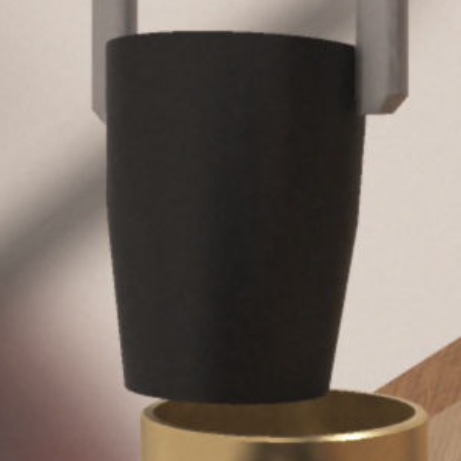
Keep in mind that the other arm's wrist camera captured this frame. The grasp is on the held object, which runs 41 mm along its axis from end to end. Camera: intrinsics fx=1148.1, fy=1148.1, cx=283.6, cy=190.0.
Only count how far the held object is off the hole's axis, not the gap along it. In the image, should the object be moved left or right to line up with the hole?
Right

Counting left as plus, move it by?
-6.8 mm

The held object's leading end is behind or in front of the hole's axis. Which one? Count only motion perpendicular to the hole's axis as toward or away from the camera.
Behind

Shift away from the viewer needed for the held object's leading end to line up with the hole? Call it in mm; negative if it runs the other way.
-3.6

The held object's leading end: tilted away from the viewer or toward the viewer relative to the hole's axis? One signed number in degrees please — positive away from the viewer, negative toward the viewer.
0

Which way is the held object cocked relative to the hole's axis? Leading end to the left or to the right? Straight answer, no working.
Left

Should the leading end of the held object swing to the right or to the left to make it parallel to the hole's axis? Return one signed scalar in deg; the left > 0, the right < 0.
-2
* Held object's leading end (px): [227, 387]
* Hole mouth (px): [284, 409]
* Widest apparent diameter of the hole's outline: 262 px
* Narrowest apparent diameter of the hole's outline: 47 px
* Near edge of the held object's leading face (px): [224, 404]
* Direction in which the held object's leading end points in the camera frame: [-0.03, 1.00, -0.02]
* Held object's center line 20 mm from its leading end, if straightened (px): [227, 221]
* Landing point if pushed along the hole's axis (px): [227, 404]
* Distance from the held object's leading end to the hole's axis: 7.7 mm
